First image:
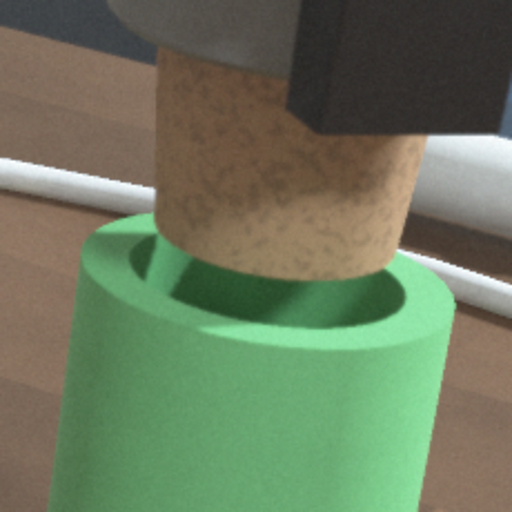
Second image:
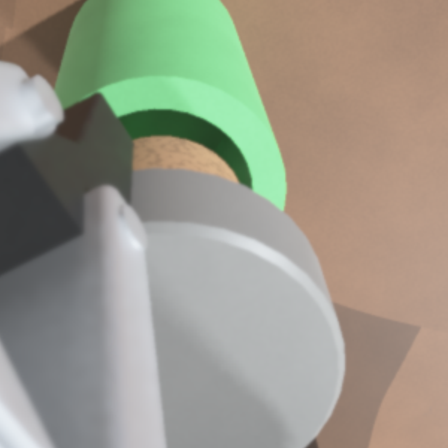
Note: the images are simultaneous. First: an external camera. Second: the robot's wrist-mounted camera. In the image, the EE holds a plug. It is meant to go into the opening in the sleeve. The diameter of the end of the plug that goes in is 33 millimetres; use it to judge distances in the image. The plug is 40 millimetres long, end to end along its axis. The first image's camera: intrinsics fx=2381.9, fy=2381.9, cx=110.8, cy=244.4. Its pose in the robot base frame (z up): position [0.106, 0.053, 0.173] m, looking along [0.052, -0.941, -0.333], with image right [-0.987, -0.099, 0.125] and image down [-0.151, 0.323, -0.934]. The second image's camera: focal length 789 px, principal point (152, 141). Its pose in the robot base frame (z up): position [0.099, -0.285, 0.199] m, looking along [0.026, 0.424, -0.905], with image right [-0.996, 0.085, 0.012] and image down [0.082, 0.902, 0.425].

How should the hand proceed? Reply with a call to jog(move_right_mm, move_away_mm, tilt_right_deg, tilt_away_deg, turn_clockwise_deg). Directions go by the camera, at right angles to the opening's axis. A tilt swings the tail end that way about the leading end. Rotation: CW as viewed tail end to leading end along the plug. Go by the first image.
jog(-0.1, 0.2, 1, 1, 0)

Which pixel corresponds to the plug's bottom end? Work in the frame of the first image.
(275, 233)

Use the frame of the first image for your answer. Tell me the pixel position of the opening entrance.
(267, 274)

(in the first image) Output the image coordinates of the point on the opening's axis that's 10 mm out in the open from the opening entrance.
(279, 196)

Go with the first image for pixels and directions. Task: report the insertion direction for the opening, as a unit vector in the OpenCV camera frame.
[-0.13, 0.93, 0.33]

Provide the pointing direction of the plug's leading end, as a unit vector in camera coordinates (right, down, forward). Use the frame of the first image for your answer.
[-0.11, 0.93, 0.36]

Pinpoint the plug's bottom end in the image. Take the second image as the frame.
(159, 212)

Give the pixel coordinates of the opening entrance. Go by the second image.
(158, 195)

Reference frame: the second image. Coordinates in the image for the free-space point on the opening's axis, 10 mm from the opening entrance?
(159, 225)

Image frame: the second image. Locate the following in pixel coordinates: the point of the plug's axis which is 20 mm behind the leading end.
(160, 283)

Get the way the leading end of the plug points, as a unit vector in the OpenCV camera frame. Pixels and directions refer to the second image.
[0.00, -0.45, 0.89]

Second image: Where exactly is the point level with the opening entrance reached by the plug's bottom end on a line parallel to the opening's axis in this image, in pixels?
(159, 197)

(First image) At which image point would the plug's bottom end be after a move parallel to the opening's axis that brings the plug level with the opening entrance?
(268, 275)

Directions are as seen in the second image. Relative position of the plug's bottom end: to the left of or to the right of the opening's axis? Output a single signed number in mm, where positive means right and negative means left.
0.1
